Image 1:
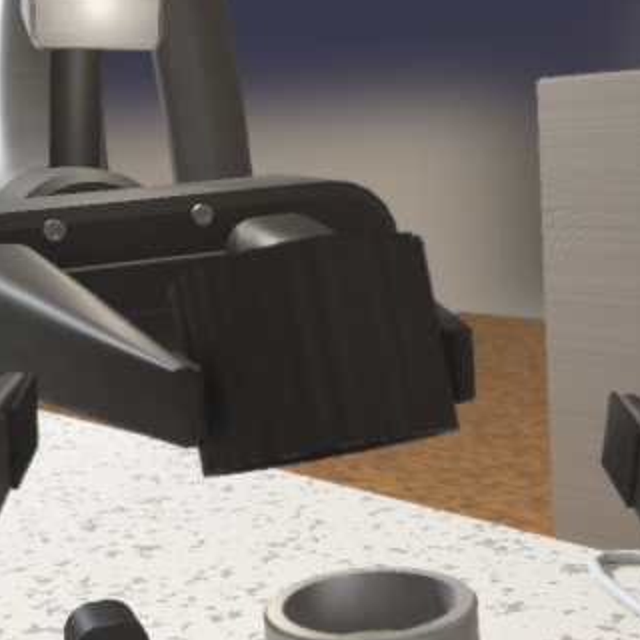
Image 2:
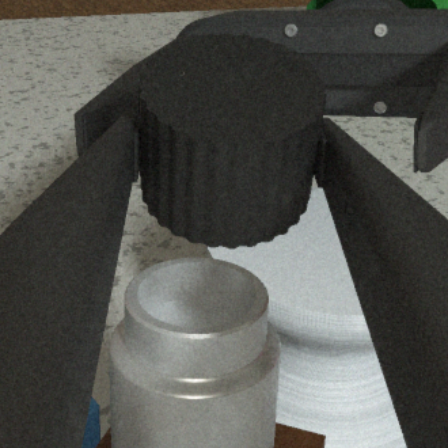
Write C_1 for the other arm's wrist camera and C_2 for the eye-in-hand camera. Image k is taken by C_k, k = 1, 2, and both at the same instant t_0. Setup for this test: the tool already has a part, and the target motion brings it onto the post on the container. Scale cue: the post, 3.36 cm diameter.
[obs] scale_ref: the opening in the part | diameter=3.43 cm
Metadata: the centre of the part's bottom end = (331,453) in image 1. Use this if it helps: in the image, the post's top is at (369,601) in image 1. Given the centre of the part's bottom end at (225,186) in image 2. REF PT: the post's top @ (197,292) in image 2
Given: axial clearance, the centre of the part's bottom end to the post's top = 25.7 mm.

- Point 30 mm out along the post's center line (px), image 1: (356,414)
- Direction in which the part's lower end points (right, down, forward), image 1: [0.19, 0.98, -0.05]
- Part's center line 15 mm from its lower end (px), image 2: (229,134)
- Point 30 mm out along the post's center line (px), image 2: (200,175)
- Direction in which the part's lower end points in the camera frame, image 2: [-0.07, 0.76, 0.64]
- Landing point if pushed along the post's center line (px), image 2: (221,283)
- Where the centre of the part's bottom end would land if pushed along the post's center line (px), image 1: (344,617)
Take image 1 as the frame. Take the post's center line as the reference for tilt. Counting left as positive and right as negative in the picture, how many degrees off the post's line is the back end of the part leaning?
7°
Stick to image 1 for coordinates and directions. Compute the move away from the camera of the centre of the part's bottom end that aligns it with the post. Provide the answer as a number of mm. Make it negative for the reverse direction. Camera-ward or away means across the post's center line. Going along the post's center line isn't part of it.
5.9
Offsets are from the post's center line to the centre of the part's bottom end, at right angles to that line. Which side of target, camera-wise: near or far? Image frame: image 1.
Near.
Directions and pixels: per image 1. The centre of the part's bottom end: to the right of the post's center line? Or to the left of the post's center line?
Left
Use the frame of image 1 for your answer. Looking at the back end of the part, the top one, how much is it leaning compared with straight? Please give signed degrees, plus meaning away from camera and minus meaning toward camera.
+16°
